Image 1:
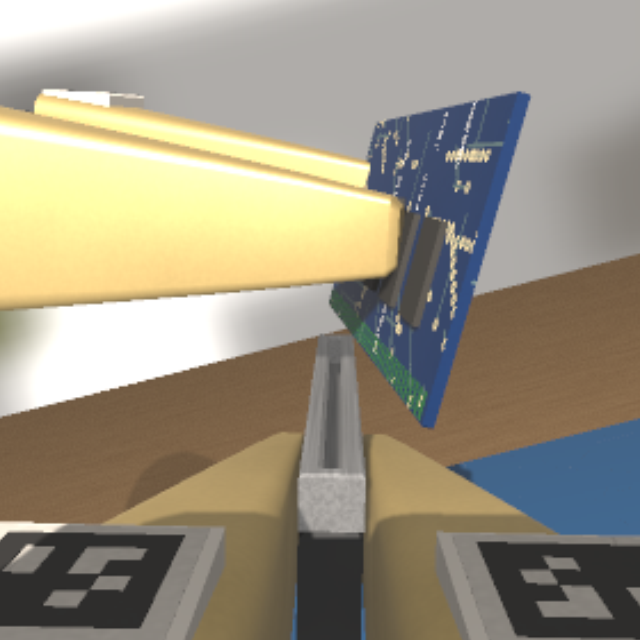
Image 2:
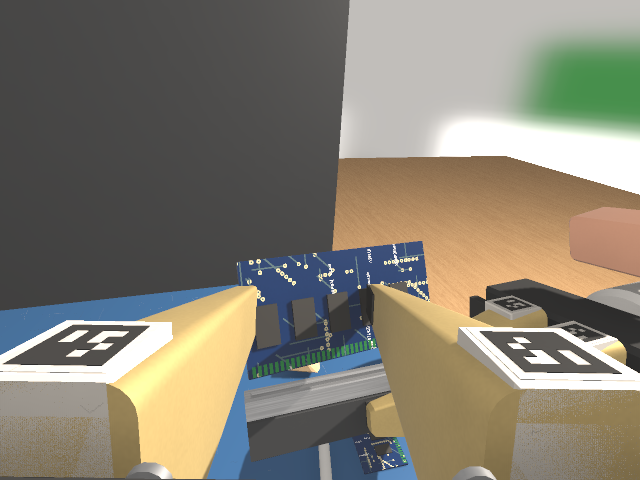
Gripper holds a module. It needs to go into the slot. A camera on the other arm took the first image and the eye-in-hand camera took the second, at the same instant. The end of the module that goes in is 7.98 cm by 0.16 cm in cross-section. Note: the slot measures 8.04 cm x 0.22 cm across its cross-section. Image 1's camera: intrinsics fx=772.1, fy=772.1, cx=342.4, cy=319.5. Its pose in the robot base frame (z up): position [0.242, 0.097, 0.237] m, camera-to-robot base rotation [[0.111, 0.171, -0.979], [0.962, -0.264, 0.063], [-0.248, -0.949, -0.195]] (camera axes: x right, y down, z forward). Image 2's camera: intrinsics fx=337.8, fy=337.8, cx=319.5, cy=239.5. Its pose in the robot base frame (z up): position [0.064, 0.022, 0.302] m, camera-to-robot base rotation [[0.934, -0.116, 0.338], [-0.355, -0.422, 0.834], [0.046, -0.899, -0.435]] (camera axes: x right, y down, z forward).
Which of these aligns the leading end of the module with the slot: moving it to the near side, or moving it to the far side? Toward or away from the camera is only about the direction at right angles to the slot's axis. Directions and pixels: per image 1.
Near side

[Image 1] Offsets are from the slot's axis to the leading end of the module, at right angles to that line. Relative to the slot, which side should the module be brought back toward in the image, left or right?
Left

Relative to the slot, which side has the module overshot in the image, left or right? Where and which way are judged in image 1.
Right

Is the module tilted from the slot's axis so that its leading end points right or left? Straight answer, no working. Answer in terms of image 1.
Left

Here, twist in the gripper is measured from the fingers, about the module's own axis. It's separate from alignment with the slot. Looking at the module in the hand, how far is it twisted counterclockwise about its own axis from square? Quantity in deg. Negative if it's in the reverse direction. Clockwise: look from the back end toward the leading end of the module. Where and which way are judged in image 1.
22

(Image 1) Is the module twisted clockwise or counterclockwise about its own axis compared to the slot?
Counterclockwise

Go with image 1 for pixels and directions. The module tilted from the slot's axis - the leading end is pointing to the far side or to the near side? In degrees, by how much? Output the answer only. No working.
0 degrees
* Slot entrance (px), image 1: x=334, y=381
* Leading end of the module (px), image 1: x=365, y=348
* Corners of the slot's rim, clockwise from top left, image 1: x=330, y=337, x=340, y=337, x=341, y=462, x=323, y=462
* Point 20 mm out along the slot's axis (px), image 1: x=337, y=264
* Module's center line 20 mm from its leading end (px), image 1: x=396, y=234
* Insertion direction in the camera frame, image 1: [-0.03, 0.99, 0.17]
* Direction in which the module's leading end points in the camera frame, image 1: [-0.25, 0.95, 0.16]
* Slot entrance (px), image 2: x=360, y=373
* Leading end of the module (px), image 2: x=351, y=353
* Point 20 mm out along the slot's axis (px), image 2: x=358, y=323
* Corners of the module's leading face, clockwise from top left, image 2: x=253, y=377, x=428, y=333, x=430, y=334, x=254, y=379
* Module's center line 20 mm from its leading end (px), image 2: x=345, y=302
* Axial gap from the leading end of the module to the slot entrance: 5.5 mm
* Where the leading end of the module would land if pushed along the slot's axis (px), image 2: x=352, y=366
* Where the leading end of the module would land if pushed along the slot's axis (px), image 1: x=364, y=380
